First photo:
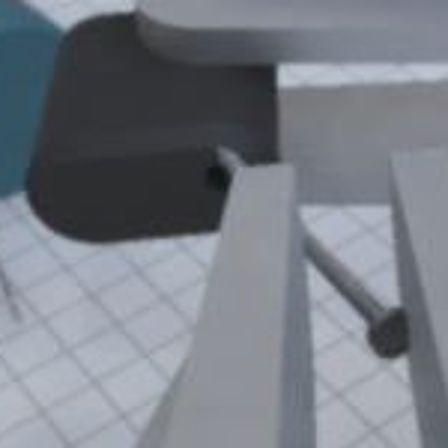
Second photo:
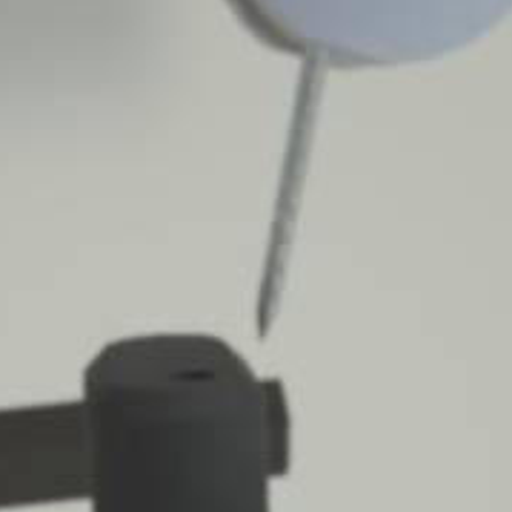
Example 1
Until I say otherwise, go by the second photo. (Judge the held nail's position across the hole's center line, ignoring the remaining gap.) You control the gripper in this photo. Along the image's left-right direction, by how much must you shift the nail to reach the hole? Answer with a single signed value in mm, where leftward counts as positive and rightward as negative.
+5.7 mm

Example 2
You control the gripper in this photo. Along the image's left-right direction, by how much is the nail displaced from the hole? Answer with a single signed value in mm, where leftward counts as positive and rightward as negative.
-5.7 mm

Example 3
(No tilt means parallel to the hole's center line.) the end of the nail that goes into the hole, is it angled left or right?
left

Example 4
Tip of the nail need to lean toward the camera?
Yes

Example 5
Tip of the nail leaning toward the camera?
No

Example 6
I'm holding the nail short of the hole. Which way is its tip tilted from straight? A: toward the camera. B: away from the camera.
B
